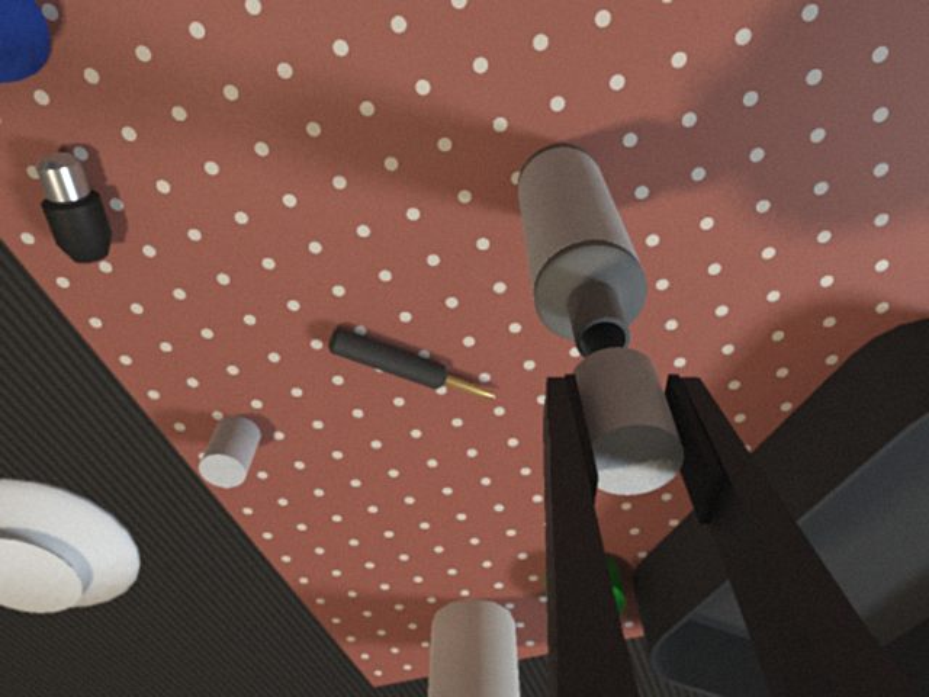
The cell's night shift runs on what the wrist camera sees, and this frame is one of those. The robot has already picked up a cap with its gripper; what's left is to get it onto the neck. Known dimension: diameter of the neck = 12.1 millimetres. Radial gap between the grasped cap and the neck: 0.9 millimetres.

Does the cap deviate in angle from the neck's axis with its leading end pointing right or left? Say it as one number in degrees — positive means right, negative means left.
+1

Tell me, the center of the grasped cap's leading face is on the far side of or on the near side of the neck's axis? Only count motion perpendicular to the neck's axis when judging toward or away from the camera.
far side

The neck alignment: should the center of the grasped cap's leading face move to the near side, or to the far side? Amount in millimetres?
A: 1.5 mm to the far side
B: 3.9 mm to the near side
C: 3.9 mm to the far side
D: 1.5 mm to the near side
B

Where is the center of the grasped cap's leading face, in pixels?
[612, 381]

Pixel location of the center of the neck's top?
[603, 340]

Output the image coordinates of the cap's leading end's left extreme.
[570, 391]

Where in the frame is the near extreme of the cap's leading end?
[603, 348]

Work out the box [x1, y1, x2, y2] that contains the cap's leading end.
[569, 346, 656, 413]

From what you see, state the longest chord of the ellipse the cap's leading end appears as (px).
88 px

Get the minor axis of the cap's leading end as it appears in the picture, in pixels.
66 px

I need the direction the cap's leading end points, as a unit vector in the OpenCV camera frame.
[0.02, -0.60, 0.80]

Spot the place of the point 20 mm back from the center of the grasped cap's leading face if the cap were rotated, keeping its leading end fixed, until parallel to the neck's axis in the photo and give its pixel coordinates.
[631, 447]

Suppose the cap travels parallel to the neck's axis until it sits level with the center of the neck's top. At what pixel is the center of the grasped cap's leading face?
[605, 354]

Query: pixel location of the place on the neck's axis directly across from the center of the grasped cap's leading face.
[610, 366]
